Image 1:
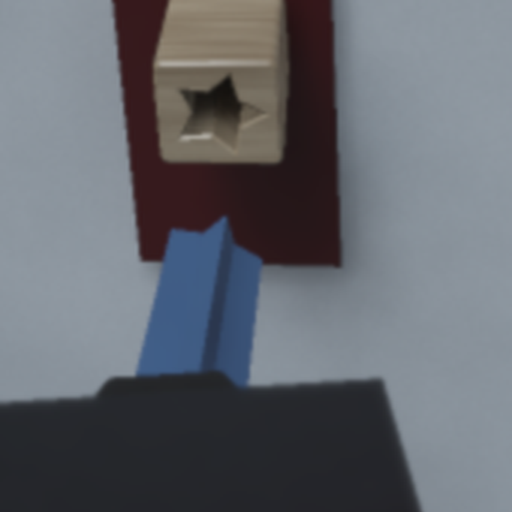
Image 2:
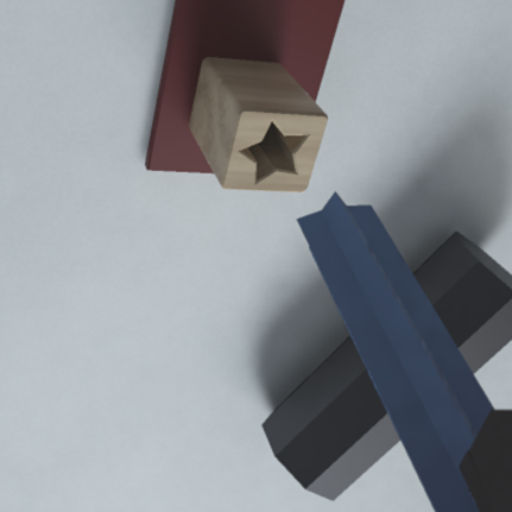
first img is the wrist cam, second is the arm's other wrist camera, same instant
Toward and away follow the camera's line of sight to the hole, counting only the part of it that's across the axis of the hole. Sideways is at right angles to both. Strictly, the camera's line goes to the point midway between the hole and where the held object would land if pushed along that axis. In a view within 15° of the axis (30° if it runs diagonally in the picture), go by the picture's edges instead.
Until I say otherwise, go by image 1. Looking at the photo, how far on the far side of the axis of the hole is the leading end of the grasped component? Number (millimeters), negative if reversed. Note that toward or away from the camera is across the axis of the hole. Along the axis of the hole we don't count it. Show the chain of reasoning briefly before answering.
Image 1: leading end at (213, 254), hole at (218, 114)
Image 2: leading end at (331, 217), hole at (274, 153)
Let g be the gap along the axis, d the offset away from image 1's camera, and s the offset to the right in image 1
s ≈ 1.6 mm
In image 1 it looks 14.4 mm out along the axis: 0.54 g + 0.84 d - 0.01 s = 14.4
In image 2 it looks 11.0 mm out along the axis: 0.58 g - 0.47 d - 0.66 s = 11.0
Solving: g = 22.8 mm, d = 2.5 mm
Final answer: 2.5
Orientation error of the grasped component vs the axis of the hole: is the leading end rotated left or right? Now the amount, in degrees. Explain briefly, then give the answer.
Leading end at (213, 254)
10 mm back along its center line: (203, 306)
If it were straight, that would be at (204, 319)
The difference has a component of 2.7 px left
At about 10.35 px/mm, that's 2.7 / 10.35 = 0.3 mm
Its rear end leans asin(0.3 / 10) = 2° that way, so its leading end points right
Final answer: 2 deg right
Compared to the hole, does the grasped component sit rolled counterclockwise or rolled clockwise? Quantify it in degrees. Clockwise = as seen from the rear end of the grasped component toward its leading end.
1 deg clockwise
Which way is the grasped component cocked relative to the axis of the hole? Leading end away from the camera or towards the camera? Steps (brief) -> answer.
If it were straight, the grasped component would be seen about 39° from end-on
It's seen about 30° from end-on
Its rear end leans 39 - 30 = 9° towards the camera, so its leading end points away from the camera
Final answer: away
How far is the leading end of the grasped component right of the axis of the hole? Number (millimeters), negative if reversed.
1.6
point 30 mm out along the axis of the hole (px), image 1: (193, 278)
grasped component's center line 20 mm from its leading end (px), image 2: (396, 340)
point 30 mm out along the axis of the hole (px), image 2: (357, 268)
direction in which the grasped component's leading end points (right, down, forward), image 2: [-0.15, -0.60, 0.78]
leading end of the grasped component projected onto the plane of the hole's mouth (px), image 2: (272, 137)
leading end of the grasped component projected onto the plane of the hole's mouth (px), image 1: (229, 133)
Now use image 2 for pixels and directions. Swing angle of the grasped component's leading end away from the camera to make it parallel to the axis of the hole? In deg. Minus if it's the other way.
6
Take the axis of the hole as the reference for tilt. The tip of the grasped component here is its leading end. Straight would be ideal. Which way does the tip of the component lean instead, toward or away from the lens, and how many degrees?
Toward the lens, 6°
